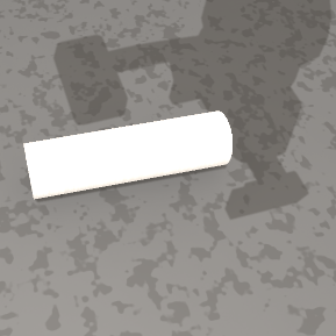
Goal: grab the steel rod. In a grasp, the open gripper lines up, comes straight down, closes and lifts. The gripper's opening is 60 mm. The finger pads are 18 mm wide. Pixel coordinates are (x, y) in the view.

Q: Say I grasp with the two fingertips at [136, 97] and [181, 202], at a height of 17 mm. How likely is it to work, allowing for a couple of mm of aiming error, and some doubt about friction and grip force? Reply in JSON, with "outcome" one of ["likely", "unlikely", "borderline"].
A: {"outcome": "borderline"}
